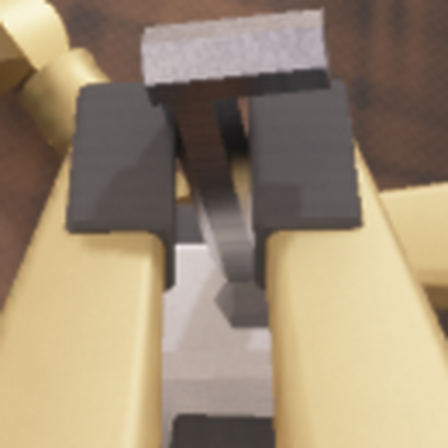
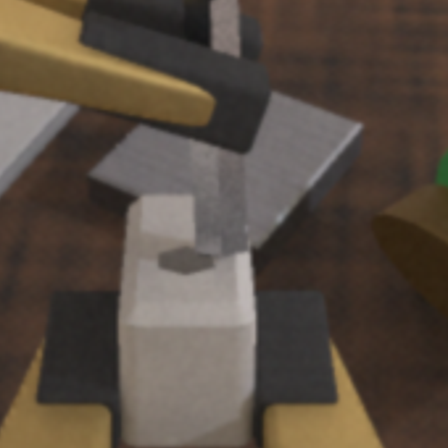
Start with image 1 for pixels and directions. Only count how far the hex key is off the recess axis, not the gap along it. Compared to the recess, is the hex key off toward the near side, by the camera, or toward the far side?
Toward the far side, 3.8 mm.
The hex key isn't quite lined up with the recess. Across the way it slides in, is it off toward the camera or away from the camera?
away
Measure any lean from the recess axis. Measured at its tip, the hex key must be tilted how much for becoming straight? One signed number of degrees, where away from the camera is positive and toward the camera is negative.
-3°
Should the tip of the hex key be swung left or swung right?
It should be swung left.
